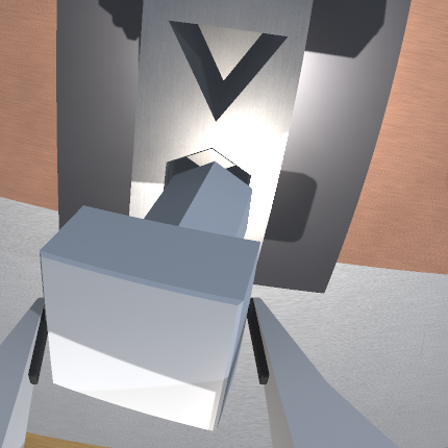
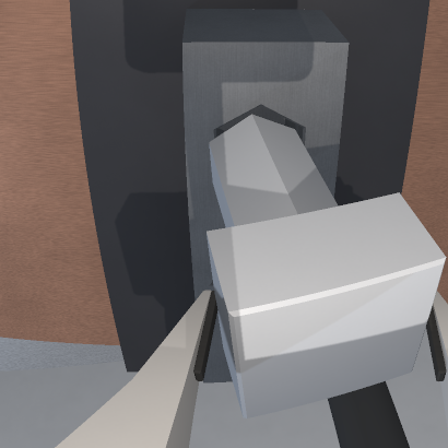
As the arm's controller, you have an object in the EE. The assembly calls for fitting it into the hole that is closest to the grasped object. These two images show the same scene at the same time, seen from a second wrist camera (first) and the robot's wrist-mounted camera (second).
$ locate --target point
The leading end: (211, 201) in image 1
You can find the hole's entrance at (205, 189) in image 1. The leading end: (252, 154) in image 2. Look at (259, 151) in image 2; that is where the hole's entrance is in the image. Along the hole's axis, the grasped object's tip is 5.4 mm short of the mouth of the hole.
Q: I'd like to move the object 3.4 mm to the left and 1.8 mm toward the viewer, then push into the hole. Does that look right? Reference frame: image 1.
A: No. Swing the object's tail end 8° to the right and 6° away from the viewer, pivoting on its leading end. Turn it 4° clockwise, as seen from its tail end. Then make that move, and push it straight in.
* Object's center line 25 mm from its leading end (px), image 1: (196, 230)
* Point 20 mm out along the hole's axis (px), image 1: (200, 216)
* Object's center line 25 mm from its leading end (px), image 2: (268, 194)
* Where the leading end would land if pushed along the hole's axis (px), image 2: (251, 148)
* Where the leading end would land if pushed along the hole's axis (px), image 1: (212, 194)
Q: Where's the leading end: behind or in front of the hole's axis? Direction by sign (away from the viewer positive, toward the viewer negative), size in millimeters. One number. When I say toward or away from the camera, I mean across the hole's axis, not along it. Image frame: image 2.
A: -2.5
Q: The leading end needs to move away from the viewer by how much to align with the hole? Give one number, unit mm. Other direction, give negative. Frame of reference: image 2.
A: 2.5
